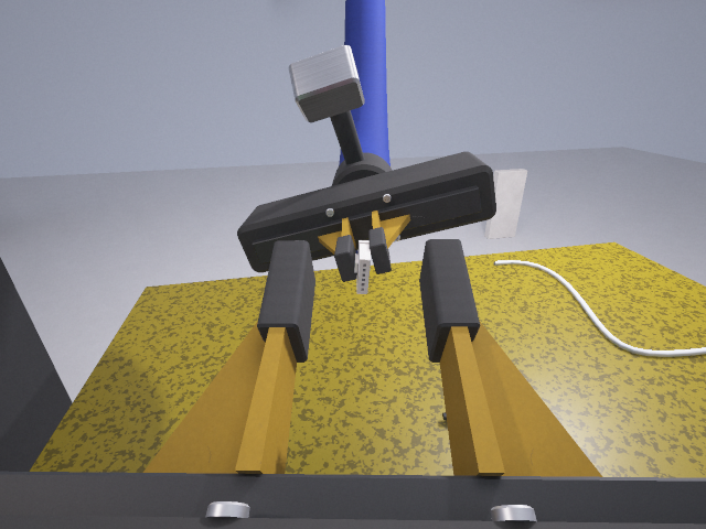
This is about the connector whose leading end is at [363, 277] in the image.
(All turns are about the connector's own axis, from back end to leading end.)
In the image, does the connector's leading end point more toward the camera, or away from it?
Toward

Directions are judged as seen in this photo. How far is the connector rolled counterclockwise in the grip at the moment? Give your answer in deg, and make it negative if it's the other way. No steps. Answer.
-19

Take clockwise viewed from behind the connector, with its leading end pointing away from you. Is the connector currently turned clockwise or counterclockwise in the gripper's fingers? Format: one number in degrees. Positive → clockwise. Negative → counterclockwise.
-19
